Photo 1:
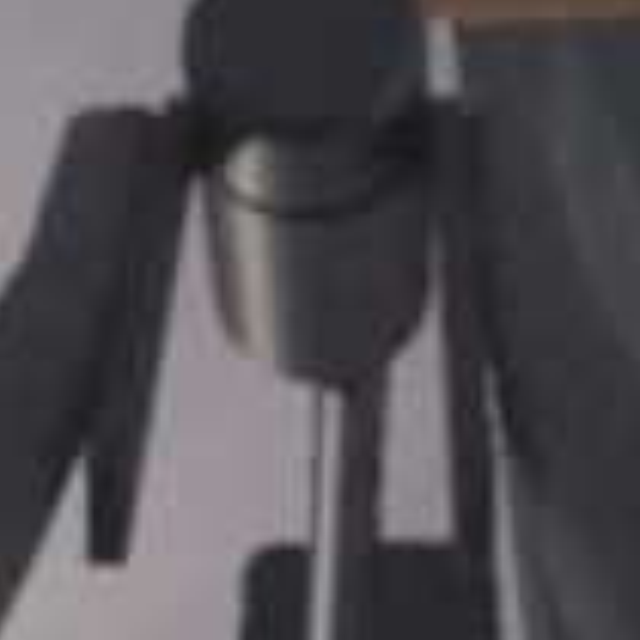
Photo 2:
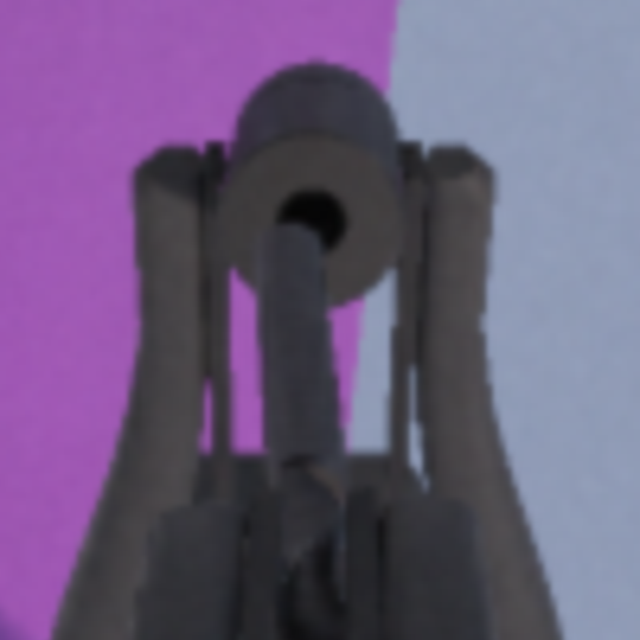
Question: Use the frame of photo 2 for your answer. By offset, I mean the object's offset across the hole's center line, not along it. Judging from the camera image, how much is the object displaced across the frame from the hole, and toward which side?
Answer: 1.3 mm toward the left
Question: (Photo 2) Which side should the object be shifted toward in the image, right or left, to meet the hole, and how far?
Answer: Right, 1.3 mm
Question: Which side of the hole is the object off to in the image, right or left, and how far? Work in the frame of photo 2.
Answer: Left, 1.3 mm
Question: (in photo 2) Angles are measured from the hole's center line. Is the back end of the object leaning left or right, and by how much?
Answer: Right, 3°
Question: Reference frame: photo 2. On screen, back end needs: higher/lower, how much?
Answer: Higher, 11°
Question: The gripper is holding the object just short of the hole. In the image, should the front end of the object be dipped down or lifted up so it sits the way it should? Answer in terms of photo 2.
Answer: down
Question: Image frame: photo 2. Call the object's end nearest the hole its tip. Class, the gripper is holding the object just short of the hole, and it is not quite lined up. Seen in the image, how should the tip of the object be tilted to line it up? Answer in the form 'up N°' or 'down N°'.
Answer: down 11°
